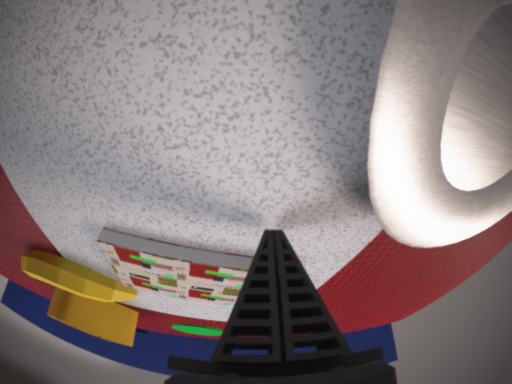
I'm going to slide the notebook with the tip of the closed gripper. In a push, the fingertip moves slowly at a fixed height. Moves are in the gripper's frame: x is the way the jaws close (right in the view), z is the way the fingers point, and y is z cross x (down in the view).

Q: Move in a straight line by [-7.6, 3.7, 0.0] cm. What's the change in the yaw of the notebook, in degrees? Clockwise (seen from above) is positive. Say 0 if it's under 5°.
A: -19

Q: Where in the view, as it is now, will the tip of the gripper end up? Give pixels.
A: [159, 260]

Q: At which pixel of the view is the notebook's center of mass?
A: [191, 279]

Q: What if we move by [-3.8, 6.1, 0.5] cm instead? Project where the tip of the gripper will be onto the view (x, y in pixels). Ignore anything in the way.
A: [216, 273]

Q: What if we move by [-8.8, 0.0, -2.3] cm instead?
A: [108, 263]
